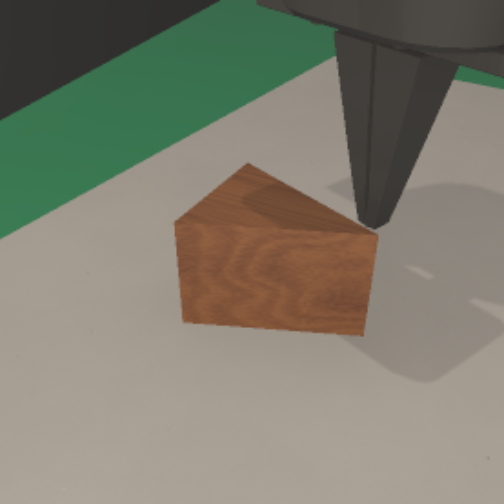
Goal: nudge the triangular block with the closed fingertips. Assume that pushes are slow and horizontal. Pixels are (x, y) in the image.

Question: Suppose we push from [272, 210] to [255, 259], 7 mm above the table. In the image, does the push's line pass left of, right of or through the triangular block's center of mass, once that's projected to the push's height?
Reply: Left of it

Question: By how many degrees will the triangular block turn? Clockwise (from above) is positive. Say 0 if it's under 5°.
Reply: -16
